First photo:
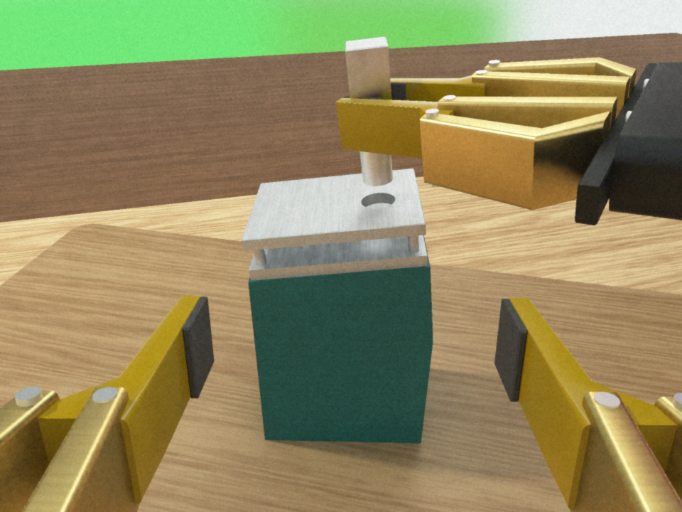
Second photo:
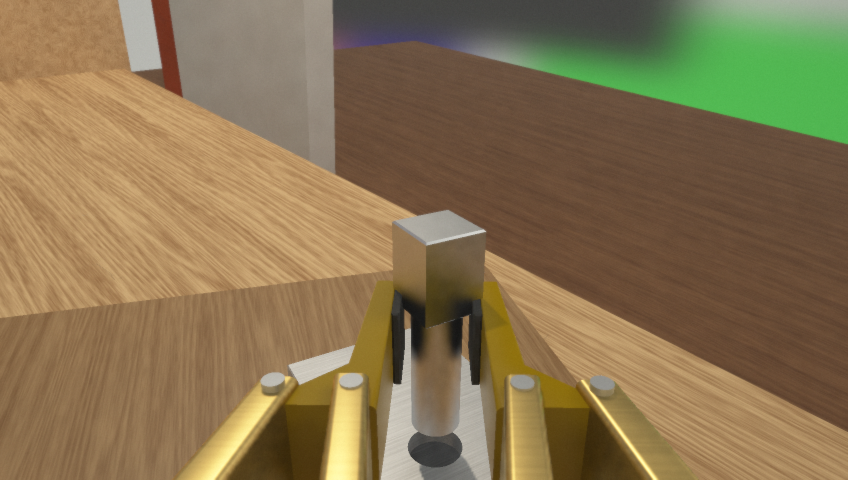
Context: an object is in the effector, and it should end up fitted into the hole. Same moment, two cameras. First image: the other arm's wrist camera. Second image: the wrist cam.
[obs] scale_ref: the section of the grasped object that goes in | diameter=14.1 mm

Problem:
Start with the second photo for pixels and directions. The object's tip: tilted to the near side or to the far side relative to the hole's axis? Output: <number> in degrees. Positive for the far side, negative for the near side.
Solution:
0

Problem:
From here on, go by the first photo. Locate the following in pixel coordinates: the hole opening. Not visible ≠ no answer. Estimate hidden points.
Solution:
[378, 200]

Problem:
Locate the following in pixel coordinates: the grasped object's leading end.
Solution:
[377, 179]

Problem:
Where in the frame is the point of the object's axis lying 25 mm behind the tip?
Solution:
[373, 128]

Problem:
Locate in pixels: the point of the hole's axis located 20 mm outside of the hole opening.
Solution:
[374, 161]

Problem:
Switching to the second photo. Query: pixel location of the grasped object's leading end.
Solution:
[435, 419]

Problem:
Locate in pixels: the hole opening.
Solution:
[435, 446]

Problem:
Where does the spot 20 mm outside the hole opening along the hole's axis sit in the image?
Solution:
[435, 392]

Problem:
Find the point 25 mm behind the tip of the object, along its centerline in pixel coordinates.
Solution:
[436, 347]

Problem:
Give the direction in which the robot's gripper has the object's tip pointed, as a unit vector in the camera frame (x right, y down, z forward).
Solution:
[0.00, 0.92, 0.39]

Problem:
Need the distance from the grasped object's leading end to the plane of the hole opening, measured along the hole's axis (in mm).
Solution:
11.1

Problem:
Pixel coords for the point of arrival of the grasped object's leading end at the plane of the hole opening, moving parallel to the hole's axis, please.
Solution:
[434, 448]

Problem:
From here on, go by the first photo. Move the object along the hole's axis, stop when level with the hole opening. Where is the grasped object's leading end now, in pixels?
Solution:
[379, 200]
